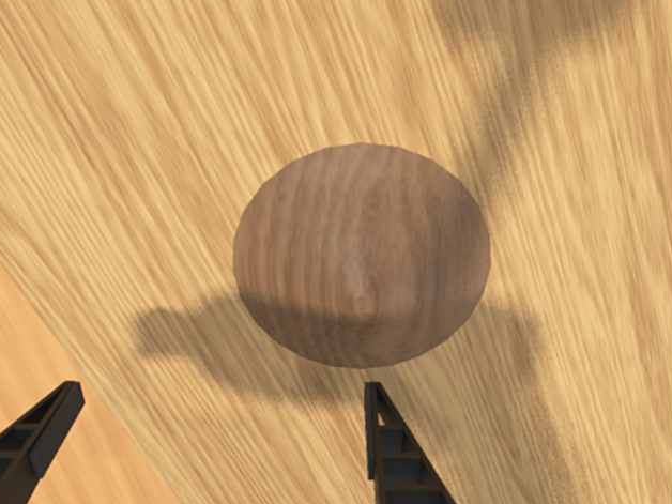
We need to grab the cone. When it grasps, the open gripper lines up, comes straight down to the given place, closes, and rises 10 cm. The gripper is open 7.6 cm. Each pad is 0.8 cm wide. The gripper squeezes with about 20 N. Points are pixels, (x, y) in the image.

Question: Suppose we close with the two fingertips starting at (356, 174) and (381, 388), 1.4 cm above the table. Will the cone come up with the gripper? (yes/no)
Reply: no
